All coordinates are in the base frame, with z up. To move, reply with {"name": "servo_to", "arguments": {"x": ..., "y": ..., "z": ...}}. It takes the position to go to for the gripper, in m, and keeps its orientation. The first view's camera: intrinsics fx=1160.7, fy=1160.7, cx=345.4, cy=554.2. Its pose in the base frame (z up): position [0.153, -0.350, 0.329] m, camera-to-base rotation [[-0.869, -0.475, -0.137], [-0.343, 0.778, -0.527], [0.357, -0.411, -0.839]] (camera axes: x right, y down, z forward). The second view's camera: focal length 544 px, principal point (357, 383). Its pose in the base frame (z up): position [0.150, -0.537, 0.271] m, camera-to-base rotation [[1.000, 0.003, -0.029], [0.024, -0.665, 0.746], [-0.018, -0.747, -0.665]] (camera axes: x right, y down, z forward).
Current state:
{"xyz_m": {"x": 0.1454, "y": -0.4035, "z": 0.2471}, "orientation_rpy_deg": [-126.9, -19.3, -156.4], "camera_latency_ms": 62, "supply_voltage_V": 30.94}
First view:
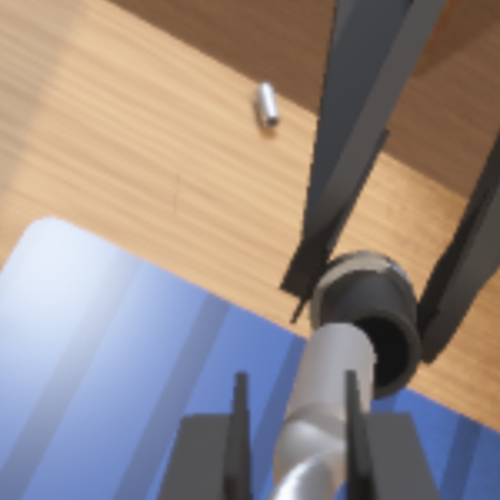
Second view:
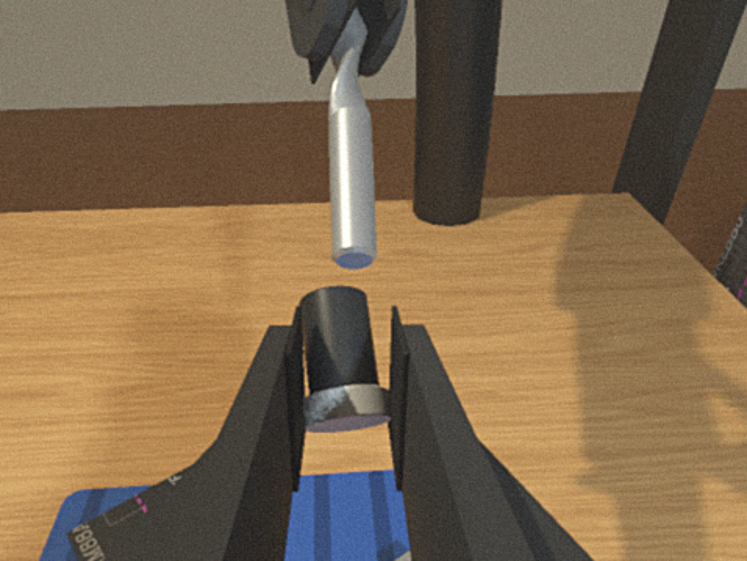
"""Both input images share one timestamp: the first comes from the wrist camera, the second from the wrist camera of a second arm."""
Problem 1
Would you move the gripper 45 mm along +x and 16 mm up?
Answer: {"name": "servo_to", "arguments": {"x": 0.1904, "y": -0.4035, "z": 0.2631}}

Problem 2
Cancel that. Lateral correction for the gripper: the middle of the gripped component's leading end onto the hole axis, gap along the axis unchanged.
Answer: {"name": "servo_to", "arguments": {"x": 0.1404, "y": -0.4042, "z": 0.2469}}
